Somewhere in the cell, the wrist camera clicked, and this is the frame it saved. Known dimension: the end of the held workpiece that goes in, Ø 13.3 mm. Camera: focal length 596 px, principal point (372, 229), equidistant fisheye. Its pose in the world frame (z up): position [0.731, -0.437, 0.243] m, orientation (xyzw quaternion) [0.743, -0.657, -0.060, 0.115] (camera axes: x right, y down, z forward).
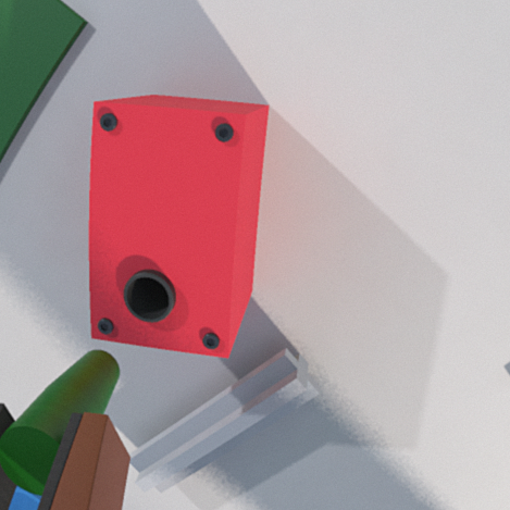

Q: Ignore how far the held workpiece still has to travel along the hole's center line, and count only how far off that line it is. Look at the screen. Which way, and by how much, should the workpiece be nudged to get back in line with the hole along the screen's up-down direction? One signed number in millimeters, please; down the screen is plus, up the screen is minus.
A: -2.0 mm
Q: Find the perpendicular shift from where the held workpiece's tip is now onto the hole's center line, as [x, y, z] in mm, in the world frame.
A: [2.0, 0.3, 0.0]
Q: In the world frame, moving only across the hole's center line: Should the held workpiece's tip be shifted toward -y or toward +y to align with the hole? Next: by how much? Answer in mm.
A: +y, 0.3 mm
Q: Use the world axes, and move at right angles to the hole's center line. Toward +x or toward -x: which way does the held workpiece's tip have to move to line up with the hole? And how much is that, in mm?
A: +x, 2.0 mm
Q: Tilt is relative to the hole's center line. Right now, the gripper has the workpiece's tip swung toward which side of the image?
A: Left
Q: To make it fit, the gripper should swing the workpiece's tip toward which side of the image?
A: Right
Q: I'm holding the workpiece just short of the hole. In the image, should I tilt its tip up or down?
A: Up
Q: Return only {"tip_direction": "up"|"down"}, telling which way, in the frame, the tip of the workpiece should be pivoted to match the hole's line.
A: {"tip_direction": "up"}
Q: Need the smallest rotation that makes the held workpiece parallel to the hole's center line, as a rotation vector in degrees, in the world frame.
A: [-4, -6, 0]
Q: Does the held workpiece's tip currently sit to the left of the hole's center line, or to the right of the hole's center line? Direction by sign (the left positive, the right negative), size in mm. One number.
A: 0.0
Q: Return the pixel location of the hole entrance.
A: (147, 298)
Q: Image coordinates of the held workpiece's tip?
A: (100, 369)
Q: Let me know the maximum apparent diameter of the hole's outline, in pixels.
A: 45 px
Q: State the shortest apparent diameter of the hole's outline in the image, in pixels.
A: 39 px
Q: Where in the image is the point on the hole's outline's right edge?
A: (169, 298)
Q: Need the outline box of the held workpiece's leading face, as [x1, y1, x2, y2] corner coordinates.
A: [80, 349, 119, 388]
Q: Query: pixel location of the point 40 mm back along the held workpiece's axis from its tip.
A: (40, 452)
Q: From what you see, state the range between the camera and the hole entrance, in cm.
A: 18.1 cm
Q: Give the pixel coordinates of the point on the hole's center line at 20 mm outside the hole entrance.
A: (126, 325)
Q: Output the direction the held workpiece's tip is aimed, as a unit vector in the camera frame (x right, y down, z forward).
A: [-0.14, -0.16, 0.98]
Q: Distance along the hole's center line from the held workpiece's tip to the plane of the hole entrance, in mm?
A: 41.9 mm
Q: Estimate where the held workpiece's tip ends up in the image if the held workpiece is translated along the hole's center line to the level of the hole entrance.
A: (148, 304)
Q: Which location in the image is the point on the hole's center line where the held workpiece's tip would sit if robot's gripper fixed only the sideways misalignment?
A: (98, 361)
